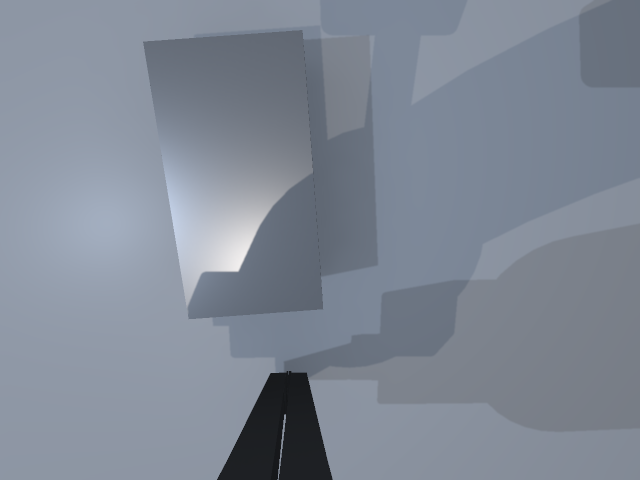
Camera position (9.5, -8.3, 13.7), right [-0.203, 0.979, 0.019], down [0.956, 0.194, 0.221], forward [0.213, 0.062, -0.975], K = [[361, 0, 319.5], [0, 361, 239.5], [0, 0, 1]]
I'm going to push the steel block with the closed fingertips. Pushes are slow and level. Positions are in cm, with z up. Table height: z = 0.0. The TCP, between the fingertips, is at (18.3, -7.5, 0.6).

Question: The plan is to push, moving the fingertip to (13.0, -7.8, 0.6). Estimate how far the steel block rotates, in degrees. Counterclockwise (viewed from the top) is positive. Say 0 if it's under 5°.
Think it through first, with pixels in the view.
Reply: The push goes from (289, 380) to (306, 255).
In the view, it goes mostly up.
The center of mass is at (250, 183). Projected to the push's height, it's at (254, 181).
The push's line passes right of the center of mass.
Pushing up, right of the center of mass, turns it counterclockwise.
Answer: 6

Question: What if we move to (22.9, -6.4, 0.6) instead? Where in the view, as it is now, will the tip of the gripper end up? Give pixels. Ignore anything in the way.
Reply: (294, 476)
